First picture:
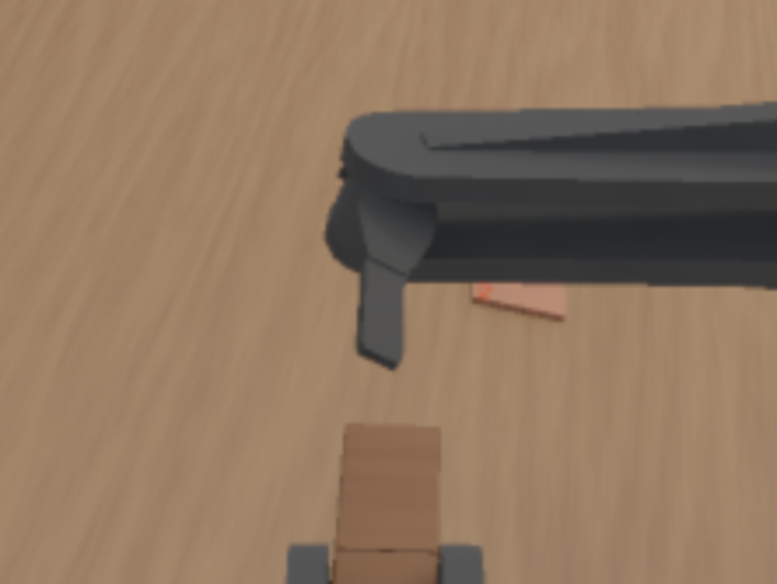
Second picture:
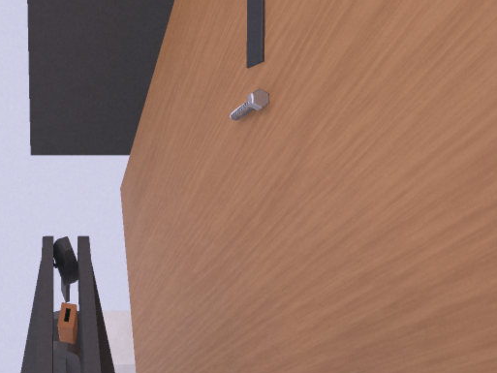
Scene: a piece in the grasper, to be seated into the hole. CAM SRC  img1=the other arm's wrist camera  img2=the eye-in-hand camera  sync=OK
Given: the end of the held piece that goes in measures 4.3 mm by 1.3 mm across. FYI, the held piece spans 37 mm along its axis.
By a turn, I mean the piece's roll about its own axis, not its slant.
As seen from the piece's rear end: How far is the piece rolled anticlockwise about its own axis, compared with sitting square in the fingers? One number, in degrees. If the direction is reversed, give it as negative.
18
